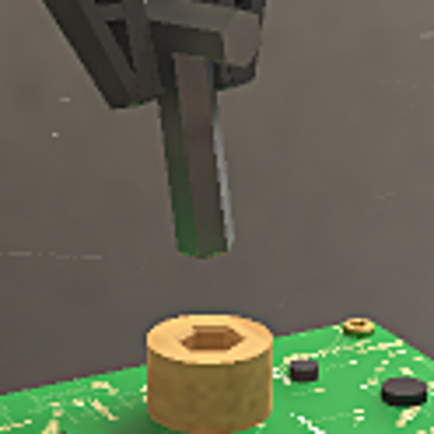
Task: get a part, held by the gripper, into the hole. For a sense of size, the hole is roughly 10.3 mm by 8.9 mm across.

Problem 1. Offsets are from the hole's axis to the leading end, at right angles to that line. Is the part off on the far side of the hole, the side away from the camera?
Yes
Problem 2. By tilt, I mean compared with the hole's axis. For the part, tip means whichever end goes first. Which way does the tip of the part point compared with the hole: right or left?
Right
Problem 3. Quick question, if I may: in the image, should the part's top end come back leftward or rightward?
It should come back 6° rightward.
